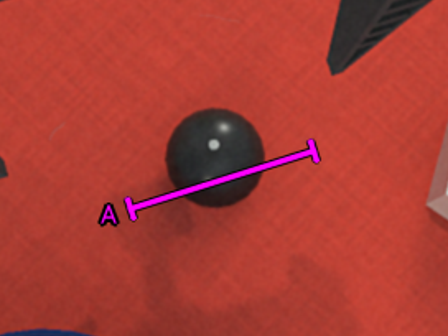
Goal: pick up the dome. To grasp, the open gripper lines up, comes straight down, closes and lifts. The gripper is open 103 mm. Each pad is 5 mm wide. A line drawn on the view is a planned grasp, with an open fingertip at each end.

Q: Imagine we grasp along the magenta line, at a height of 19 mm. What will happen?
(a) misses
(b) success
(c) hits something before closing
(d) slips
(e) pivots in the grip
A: d
